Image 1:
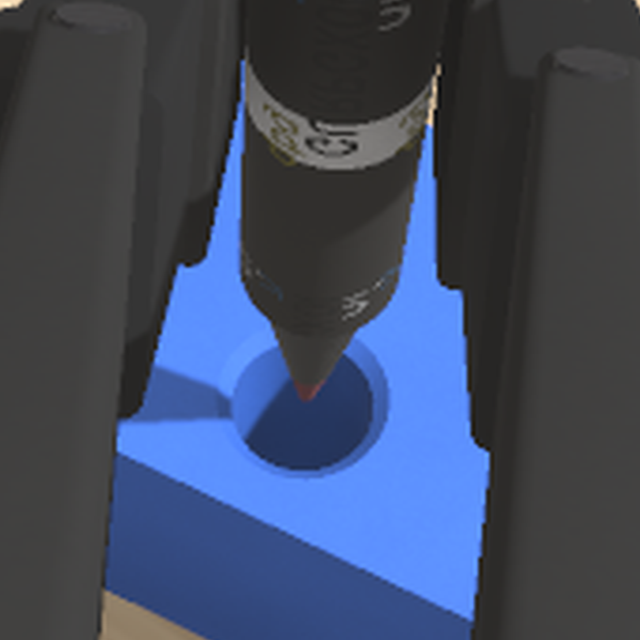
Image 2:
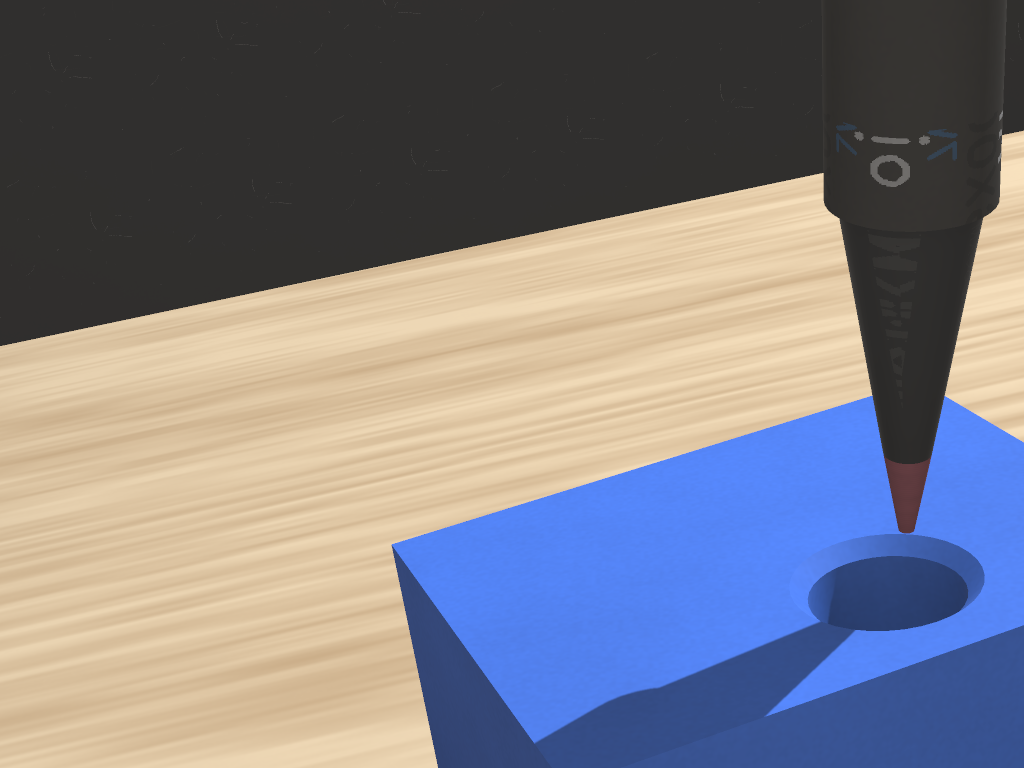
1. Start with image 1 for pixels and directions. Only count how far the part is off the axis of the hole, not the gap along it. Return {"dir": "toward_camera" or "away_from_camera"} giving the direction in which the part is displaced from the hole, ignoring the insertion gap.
{"dir": "toward_camera"}
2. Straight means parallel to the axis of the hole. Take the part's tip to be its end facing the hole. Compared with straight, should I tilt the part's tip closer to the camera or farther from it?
Closer to the camera.
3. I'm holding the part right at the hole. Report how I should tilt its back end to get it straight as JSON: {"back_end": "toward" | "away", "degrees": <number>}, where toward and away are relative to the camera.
{"back_end": "away", "degrees": 6}
